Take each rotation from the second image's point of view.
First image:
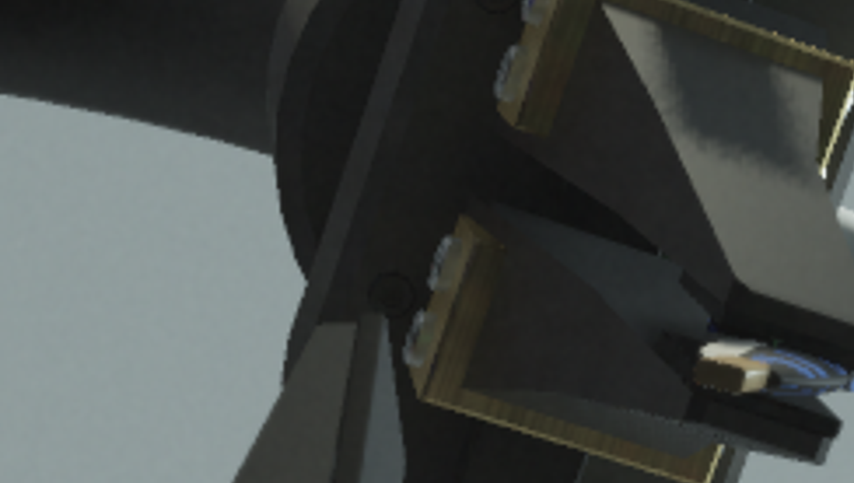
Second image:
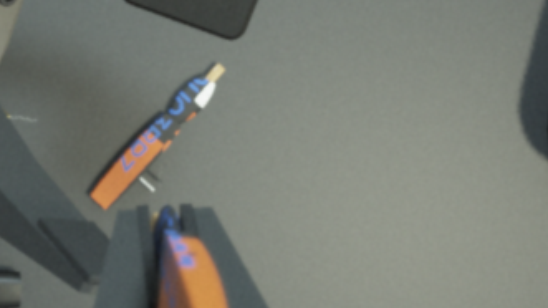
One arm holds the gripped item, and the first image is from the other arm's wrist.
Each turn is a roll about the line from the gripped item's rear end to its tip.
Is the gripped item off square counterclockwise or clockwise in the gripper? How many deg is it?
8° clockwise
